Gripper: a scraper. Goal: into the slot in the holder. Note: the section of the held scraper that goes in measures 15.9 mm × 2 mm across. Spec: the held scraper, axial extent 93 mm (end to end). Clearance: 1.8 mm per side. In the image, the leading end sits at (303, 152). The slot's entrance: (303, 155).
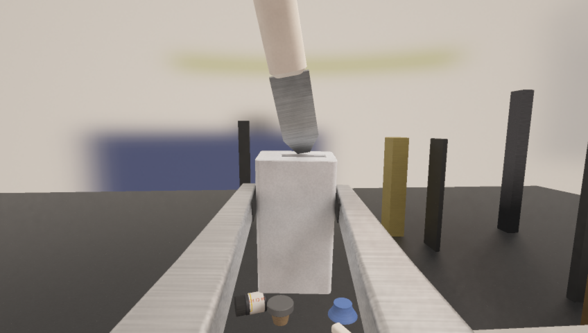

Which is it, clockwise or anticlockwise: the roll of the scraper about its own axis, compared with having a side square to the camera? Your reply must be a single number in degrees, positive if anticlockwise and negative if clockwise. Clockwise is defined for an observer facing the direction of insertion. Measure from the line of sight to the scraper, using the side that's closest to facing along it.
-2.6

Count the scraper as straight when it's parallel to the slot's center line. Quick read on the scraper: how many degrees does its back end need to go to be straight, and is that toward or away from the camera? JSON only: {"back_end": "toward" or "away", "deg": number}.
{"back_end": "away", "deg": 19.2}

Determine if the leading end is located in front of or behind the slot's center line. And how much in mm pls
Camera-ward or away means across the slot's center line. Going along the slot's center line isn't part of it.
Can't tell exactly from this view: somewhere between 3.0 mm in front and 7.0 mm behind. A closer look or another angle would help.

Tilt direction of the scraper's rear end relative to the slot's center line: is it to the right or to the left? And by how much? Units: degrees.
Left, 10.2 degrees

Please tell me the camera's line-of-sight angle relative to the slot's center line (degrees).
78.5 degrees

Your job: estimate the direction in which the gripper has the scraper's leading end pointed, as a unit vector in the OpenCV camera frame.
[0.18, 0.82, 0.54]

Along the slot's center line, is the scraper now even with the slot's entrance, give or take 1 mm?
Yes

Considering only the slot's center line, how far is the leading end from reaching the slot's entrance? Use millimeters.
0.9 mm

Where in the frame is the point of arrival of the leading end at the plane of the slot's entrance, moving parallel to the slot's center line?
(303, 154)

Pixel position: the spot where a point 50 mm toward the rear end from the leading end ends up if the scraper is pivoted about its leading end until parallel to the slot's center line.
(305, 34)

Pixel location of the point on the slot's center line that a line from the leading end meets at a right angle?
(303, 153)

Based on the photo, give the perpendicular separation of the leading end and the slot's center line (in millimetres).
2.7 mm
